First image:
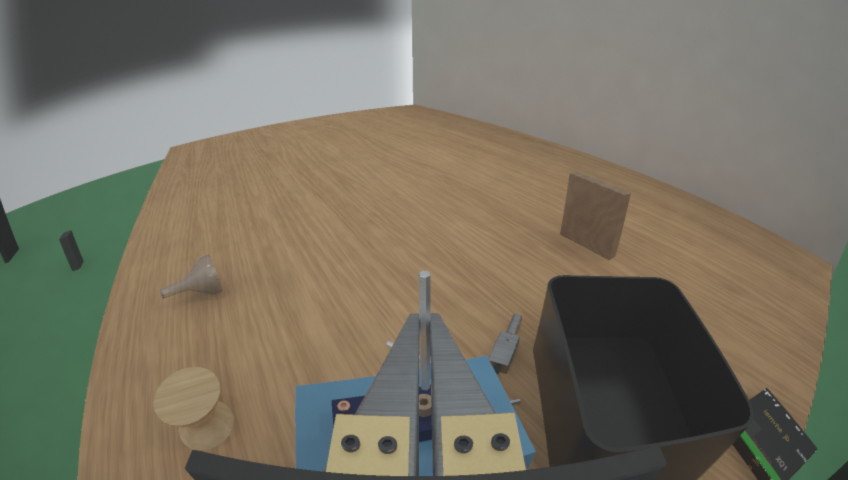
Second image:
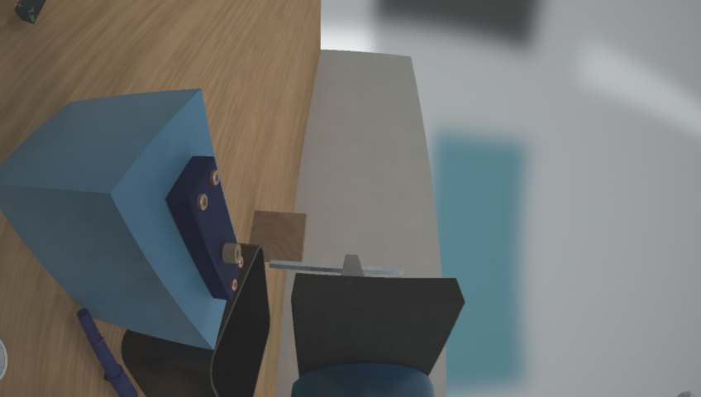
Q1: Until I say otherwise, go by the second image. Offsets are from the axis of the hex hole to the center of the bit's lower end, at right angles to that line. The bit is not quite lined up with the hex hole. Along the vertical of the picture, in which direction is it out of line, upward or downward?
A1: Downward
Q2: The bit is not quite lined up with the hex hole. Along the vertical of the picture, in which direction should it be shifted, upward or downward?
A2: Upward
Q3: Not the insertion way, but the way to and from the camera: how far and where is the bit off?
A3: 2 mm too close to the camera
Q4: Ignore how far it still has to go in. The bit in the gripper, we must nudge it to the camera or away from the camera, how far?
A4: Away from the camera, 2 mm.
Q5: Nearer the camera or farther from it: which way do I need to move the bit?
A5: Farther from it.
